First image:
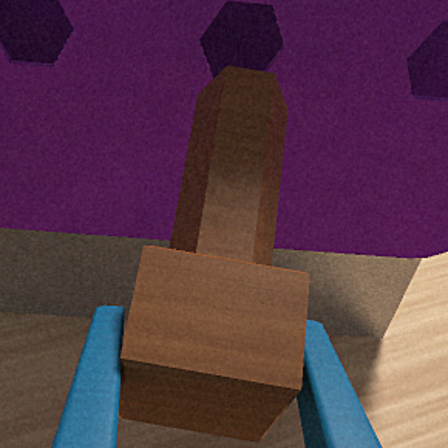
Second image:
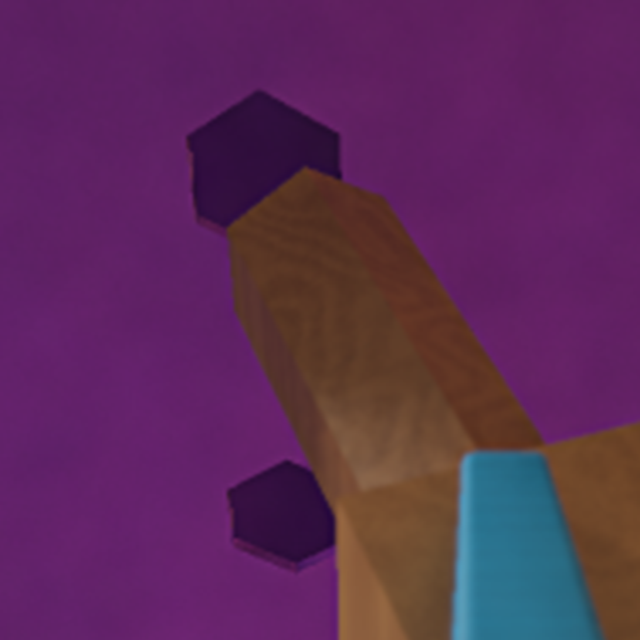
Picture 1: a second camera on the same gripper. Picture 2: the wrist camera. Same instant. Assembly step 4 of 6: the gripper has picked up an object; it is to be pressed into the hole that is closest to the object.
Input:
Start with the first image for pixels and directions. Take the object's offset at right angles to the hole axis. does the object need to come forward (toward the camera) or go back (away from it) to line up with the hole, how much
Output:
forward, 5 mm
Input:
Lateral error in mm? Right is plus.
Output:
-3 mm
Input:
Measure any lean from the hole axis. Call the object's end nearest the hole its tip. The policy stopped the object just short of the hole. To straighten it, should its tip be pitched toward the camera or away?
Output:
Its tip should be pitched away from the camera.
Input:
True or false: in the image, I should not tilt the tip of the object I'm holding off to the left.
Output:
False
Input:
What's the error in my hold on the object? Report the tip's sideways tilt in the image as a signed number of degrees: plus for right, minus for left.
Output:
14.9°
